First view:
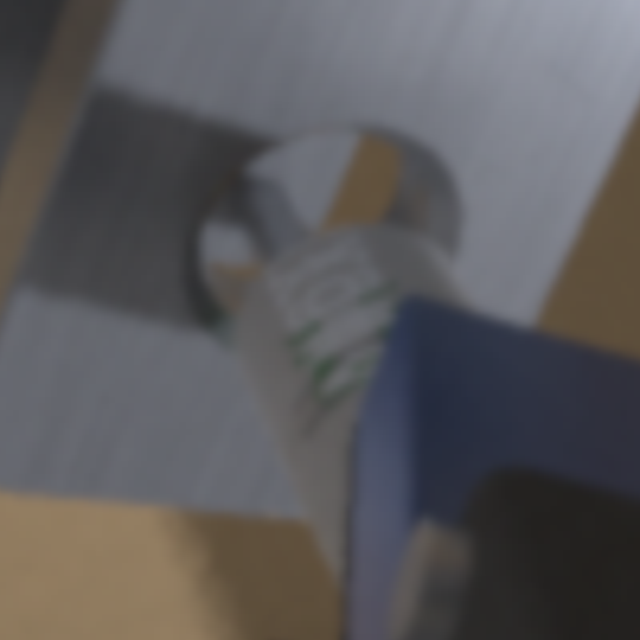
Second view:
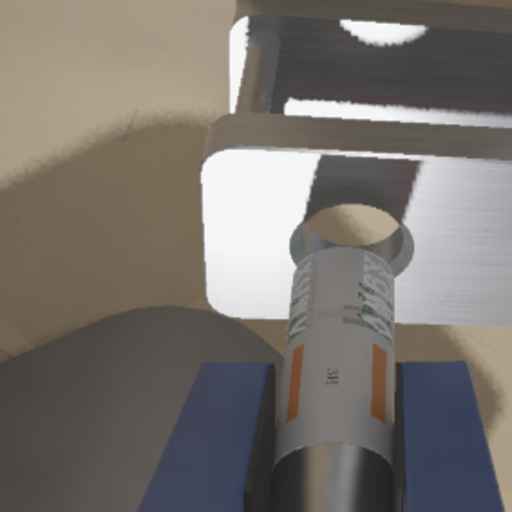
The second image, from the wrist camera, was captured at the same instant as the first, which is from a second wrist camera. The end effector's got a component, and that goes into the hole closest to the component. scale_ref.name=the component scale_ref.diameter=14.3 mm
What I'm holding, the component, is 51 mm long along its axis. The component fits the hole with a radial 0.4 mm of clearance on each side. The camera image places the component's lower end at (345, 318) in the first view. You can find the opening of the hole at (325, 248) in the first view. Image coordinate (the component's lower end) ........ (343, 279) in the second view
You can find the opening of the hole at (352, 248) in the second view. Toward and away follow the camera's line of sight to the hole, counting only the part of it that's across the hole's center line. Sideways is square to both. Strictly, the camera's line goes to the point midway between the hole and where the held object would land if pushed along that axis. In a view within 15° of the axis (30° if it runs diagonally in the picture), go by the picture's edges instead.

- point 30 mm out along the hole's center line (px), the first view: (497, 566)
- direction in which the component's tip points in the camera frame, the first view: [-0.35, -0.52, 0.78]
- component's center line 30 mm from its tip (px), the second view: (332, 474)
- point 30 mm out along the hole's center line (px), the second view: (343, 430)
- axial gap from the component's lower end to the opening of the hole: 6.2 mm
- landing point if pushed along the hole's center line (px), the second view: (345, 246)
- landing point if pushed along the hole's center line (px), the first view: (314, 259)
